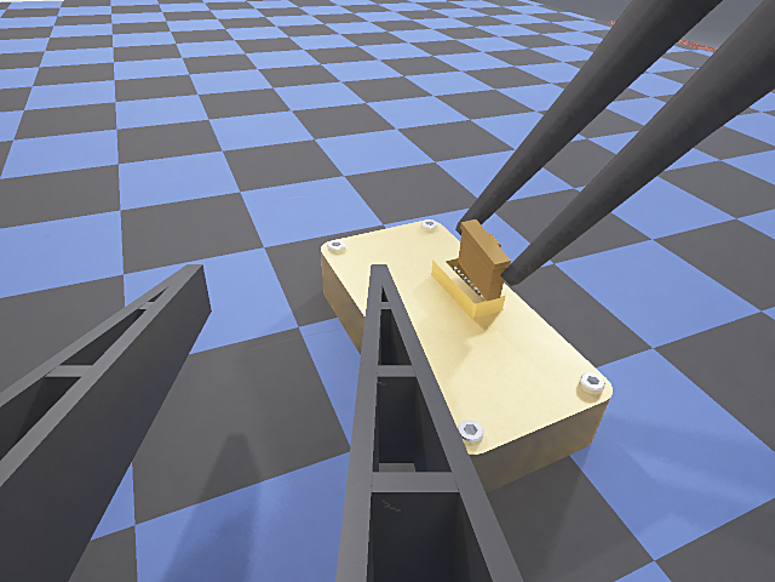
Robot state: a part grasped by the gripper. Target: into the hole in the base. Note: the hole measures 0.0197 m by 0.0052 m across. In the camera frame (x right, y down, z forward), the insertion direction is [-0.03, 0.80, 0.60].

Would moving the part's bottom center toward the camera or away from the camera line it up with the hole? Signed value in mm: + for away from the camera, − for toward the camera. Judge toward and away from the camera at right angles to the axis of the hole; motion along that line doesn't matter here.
4
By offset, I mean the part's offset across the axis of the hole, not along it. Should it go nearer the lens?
No
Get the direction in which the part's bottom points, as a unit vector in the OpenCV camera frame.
[-0.02, 0.73, 0.68]
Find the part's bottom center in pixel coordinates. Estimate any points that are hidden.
(478, 279)
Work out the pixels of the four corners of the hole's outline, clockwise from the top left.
(444, 261), (458, 257), (492, 291), (478, 295)
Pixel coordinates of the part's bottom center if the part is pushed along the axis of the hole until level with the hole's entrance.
(477, 285)
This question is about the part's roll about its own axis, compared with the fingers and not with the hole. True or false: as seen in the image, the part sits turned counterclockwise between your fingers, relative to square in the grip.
False
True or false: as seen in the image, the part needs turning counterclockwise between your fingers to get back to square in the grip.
True
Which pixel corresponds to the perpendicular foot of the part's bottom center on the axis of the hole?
(468, 270)
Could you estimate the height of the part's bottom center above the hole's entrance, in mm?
2 mm
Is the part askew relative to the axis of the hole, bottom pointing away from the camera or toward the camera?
Away
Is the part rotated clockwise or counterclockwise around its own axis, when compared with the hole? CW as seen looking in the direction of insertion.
Clockwise
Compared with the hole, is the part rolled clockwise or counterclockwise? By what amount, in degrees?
Clockwise, 4.7°
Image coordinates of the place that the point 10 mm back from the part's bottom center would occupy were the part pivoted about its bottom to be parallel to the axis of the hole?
(482, 252)
